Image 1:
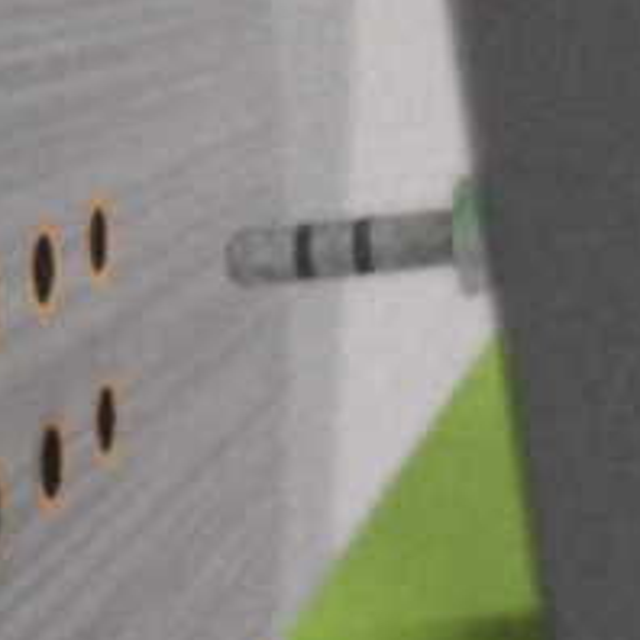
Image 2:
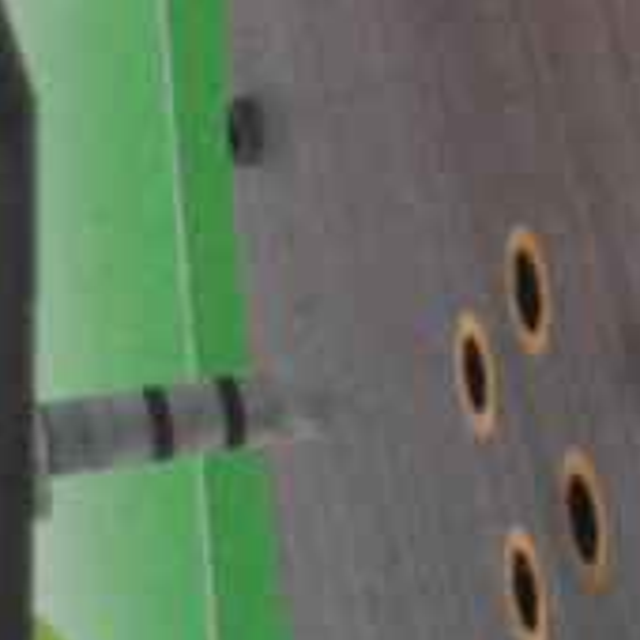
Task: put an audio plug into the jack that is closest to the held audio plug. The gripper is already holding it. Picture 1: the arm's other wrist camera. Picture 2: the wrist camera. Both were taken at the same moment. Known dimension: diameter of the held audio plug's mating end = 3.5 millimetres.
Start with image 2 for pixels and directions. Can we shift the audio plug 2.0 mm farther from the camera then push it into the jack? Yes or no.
No. Tilt the audio plug's back end 3° up in the image, pivoting on its tip. Then make that move, and slide it straight in.
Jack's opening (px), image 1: (97, 241)
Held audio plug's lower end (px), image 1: (231, 259)
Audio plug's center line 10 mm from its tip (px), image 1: (397, 242)
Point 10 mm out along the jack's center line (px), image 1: (265, 225)
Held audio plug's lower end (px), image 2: (322, 397)
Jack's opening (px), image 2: (475, 373)
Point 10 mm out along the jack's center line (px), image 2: (274, 392)
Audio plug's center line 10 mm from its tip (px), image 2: (117, 429)
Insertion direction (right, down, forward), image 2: [0.99, -0.07, 0.09]
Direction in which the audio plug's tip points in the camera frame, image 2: [0.99, -0.13, 0.10]
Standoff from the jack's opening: 8.1 mm
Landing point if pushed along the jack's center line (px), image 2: (488, 382)
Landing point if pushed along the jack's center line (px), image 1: (93, 272)
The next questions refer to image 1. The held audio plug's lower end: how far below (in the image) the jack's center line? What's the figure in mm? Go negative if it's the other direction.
+1.8
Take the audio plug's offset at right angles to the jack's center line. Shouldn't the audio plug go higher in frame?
Yes
